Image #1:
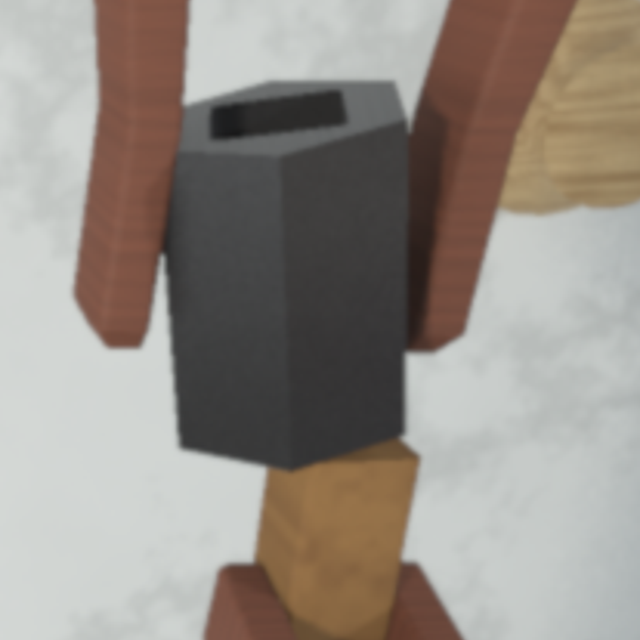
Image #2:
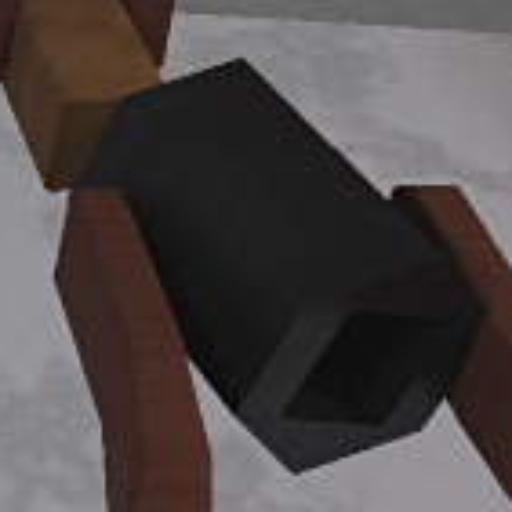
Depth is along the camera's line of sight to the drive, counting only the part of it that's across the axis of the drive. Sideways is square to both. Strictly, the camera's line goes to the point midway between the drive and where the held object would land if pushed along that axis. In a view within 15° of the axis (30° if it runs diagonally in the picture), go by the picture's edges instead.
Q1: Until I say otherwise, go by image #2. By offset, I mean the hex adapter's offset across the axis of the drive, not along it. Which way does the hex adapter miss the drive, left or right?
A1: right
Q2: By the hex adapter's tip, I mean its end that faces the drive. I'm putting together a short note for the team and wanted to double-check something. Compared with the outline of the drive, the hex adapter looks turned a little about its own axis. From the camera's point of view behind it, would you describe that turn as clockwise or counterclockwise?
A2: Clockwise
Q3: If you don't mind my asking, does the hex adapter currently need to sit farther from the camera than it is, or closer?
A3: closer
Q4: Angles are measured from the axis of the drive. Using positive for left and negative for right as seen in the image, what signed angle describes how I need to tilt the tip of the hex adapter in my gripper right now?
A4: -10°
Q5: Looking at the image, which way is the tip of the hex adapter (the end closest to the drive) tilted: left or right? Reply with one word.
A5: left
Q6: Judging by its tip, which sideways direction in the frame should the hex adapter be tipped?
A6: Right
